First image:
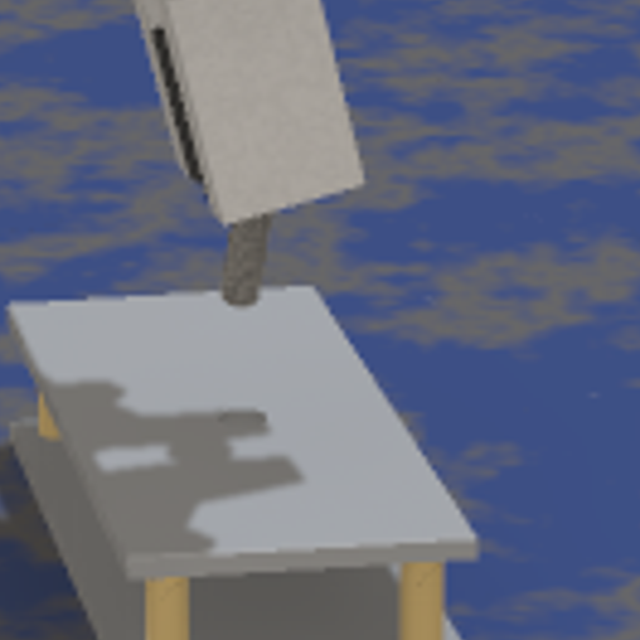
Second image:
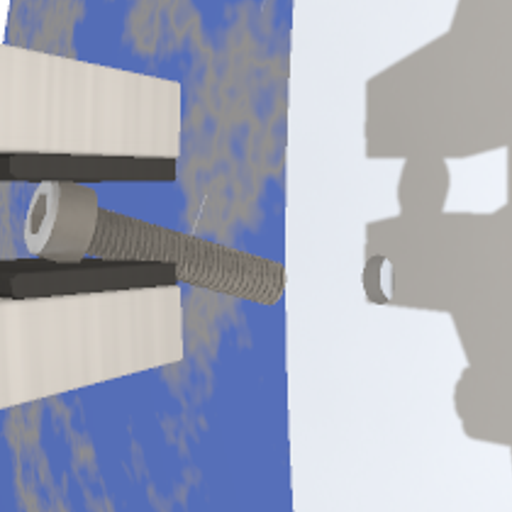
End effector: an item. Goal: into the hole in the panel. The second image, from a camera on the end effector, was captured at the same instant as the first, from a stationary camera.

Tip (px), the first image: x=239, y=297
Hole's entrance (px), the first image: x=243, y=417
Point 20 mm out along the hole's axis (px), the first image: x=240, y=265
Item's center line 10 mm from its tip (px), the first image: x=249, y=230
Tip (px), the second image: x=274, y=284
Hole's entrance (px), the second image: x=378, y=279
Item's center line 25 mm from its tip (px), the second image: x=71, y=224
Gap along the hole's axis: 0.016 m
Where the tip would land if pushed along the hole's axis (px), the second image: x=380, y=276
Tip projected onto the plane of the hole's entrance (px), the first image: x=241, y=418

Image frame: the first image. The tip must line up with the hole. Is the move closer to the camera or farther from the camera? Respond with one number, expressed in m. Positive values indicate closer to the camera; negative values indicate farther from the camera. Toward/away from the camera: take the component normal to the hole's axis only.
0.000

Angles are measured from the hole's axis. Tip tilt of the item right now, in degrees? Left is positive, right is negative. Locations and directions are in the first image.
+8°

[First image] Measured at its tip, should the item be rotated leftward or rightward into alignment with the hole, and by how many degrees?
Rightward, 8°

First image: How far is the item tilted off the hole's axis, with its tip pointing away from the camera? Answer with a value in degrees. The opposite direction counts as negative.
15

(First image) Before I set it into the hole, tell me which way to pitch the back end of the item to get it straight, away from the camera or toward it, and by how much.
Away from the camera by 15°

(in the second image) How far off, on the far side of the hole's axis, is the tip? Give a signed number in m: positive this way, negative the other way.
0.000

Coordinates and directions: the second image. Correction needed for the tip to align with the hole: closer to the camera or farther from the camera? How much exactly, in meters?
0.000 m
